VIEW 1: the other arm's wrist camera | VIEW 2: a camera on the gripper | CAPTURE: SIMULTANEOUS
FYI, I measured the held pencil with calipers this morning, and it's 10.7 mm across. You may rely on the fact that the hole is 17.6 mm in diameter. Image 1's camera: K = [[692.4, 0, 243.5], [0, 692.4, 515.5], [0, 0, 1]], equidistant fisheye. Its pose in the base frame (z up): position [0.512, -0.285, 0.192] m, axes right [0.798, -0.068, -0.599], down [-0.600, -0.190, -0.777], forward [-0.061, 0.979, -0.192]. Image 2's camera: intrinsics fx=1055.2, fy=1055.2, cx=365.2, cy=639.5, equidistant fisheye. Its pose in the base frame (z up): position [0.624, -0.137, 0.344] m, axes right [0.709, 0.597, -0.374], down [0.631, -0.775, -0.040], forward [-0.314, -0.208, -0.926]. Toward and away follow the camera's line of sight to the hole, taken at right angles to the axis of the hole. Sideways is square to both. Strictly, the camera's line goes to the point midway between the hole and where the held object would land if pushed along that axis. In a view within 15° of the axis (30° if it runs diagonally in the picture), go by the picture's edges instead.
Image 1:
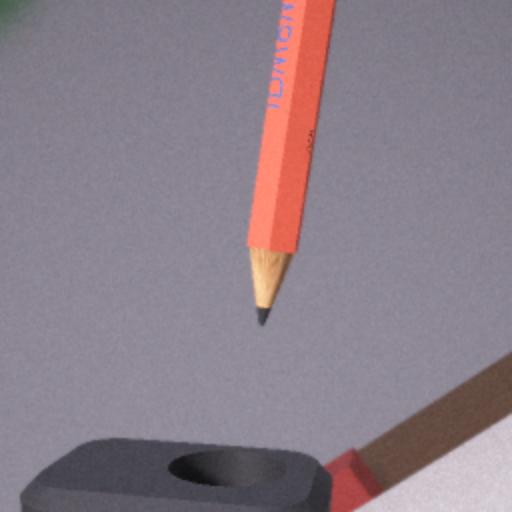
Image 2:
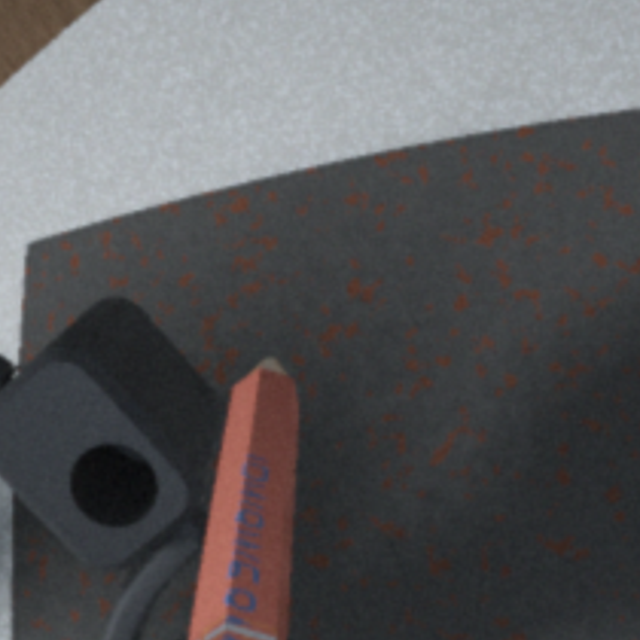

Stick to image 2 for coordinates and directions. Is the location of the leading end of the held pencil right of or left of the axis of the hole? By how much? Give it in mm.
16.9 mm right
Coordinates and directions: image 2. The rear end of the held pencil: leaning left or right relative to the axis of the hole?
right
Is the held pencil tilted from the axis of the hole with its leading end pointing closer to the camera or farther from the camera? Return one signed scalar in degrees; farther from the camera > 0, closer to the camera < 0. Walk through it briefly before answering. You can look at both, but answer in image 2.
If it were straight, the held pencil would be seen about 15° from end-on
It's seen about 23° from end-on
Its rear end leans 23 - 15 = 8° farther from the camera, so its leading end points closer to the camera
Final answer: -8
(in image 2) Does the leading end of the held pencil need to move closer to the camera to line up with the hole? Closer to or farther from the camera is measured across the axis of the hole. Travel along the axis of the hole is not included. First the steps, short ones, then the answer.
Image 2: leading end at (271, 357), hole at (113, 486)
Image 1: leading end at (261, 325), hole at (227, 467)
Let g be the gap along the axis, d the offset away from image 2's camera, and s the offset to the right in image 2
s ≈ 16.9 mm
In image 2 it looks -31.1 mm out along the axis: 0.41 g + 0.91 d - 0.09 s = -31.1
In image 1 it looks 28.9 mm out along the axis: 0.95 g - 0.29 d + 0.08 s = 28.9
Solving: g = 16.8 mm, d = -40.1 mm
Final answer: no
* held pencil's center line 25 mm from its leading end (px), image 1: (279, 203)
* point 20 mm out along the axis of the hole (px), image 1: (230, 331)
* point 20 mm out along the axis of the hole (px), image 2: (91, 527)
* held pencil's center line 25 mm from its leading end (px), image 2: (263, 424)
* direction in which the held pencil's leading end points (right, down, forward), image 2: [-0.03, -0.62, 0.78]
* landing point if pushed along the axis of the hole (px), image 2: (277, 335)
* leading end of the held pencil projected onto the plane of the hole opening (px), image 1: (258, 405)
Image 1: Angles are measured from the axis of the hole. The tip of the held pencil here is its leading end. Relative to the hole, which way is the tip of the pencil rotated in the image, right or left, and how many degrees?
Left, 6 degrees
